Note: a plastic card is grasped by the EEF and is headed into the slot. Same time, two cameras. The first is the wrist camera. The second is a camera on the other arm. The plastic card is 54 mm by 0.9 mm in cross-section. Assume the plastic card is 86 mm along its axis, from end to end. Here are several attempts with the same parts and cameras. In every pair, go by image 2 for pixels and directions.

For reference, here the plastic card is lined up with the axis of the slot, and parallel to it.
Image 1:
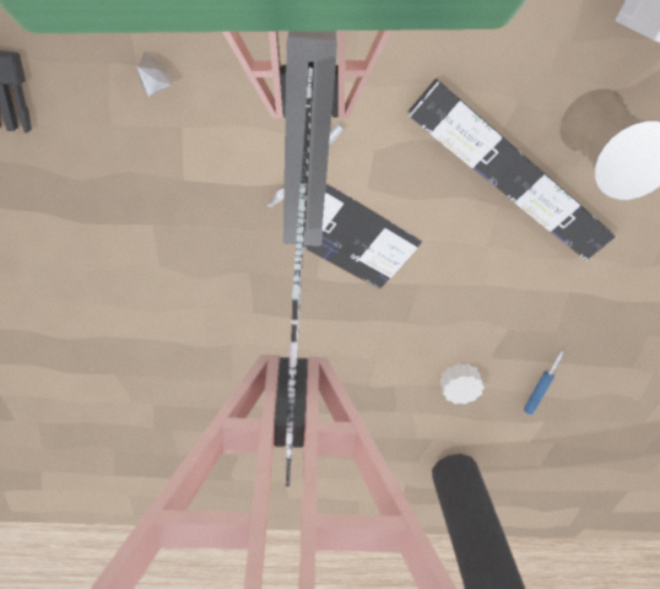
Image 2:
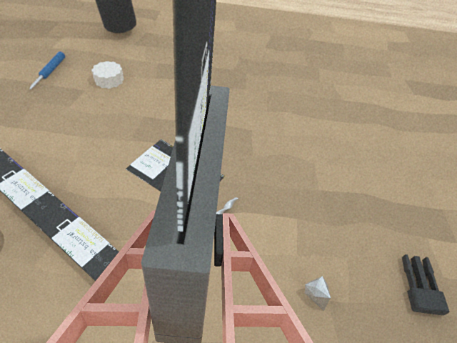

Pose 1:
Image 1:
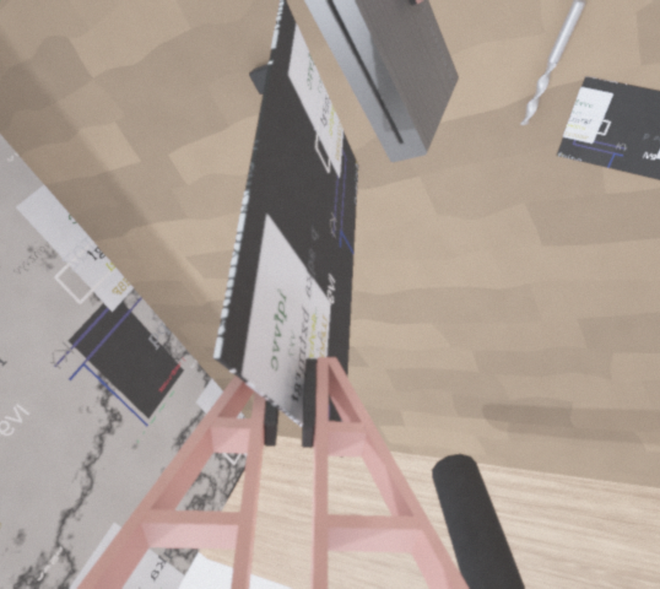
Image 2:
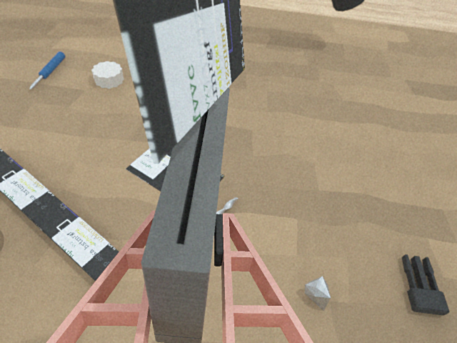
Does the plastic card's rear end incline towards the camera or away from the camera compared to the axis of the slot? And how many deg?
15° away
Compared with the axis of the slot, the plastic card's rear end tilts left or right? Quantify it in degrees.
11° left
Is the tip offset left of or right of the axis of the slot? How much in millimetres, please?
3.0 mm right
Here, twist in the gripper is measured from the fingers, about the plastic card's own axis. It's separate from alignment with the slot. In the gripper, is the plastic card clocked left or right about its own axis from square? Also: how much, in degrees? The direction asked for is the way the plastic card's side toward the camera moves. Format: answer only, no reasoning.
24° right
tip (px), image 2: (213, 102)
